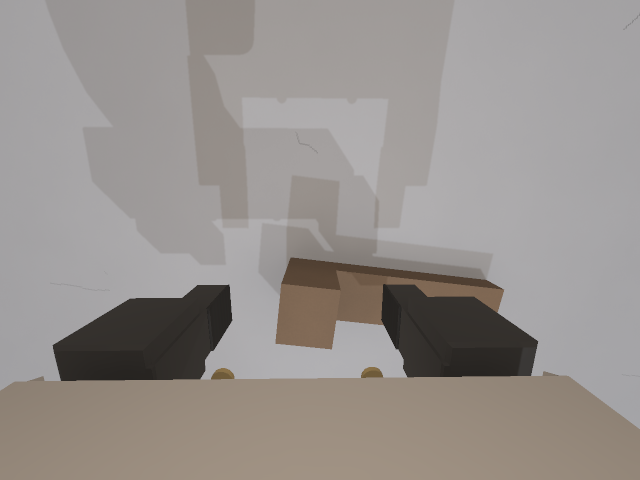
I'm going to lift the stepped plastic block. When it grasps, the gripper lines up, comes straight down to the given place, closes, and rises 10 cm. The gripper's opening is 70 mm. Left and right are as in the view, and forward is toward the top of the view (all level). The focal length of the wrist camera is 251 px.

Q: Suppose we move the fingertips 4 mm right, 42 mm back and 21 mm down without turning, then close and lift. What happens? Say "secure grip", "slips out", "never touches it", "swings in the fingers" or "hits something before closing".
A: never touches it

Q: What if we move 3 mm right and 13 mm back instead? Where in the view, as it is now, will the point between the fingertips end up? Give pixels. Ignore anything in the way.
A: (313, 328)

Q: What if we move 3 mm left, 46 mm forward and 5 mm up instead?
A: (297, 203)
